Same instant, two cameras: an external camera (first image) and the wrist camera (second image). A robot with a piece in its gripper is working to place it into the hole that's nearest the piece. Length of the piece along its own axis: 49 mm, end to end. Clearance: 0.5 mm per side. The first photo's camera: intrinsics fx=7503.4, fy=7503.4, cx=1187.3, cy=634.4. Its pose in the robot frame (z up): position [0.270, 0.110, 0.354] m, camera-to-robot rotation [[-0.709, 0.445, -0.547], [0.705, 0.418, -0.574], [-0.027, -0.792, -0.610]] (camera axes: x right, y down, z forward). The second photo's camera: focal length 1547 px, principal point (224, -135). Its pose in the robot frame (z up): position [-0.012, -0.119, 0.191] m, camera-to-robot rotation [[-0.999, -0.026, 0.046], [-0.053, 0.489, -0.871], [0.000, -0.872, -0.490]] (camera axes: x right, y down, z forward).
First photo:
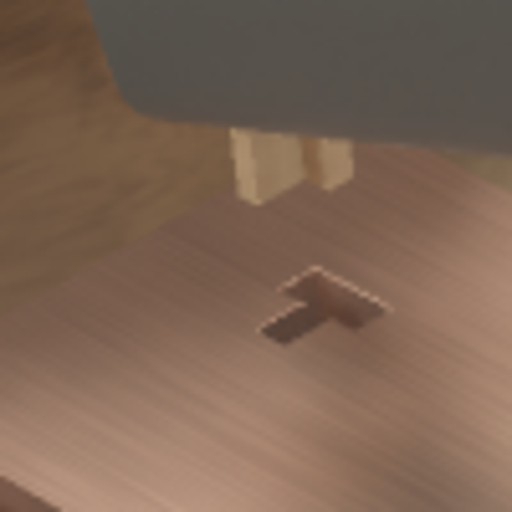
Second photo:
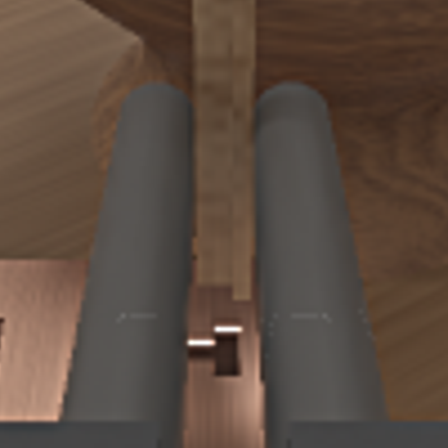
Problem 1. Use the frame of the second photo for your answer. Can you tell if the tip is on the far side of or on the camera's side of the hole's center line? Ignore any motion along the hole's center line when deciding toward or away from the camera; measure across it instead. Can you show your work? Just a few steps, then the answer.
The second photo: tip at (224, 279), hole at (210, 350)
The first photo: tip at (284, 179), hole at (312, 312)
Let g be the gap along the axis, d the offset away from the second photo's camera, and s the offset to the right in the second photo
s ≈ 1.9 mm
In the second photo it looks 9.2 mm out along the axis: 0.69 g + 0.73 d = 9.2
In the first photo it looks -0.8 mm across the axis (right is positive): -0.63 d + 0.78 s = -0.8
Solving: g = 9.5 mm, d = 3.6 mm
Final answer: far side

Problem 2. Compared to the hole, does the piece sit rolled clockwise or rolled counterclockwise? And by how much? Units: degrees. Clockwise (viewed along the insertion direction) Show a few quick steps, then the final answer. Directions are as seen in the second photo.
Across its tip, its midline runs from (196, 279) to (251, 279)
Matched to the hole, that would run from (196, 279) to (251, 279)
So it's rolled about 0°
Final answer: 0°

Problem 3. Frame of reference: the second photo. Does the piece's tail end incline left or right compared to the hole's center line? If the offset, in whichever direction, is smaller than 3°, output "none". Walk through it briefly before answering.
Tip at (224, 279)
30 mm back along its center line: (224, 102)
If it were straight, that would be at (224, 102)
The difference has a component of 0.0 px right
At about 7.98 px/mm, that's 0.0 / 7.98 = 0.0 mm
Its tail end leans asin(0.0 / 30) = 0° that way
Final answer: none
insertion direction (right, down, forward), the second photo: [0.00, 0.87, 0.49]
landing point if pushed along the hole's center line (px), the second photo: (224, 330)
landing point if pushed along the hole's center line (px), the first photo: (297, 283)
